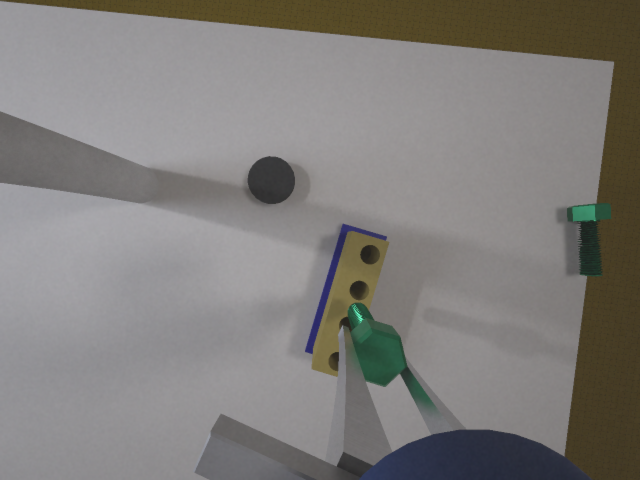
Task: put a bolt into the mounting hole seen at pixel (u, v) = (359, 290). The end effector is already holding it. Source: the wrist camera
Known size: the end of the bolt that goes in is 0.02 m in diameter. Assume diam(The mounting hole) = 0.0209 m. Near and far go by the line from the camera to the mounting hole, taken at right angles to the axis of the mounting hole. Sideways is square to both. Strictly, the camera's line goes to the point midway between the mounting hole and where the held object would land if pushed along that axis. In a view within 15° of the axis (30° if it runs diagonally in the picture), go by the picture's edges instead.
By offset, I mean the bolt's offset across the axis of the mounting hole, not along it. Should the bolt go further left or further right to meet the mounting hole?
right
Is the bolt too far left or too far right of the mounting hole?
left
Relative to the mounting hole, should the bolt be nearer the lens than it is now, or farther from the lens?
Nearer
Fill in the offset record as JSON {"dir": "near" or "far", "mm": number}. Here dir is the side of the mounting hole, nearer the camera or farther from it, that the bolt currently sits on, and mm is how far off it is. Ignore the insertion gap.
{"dir": "far", "mm": 9.6}
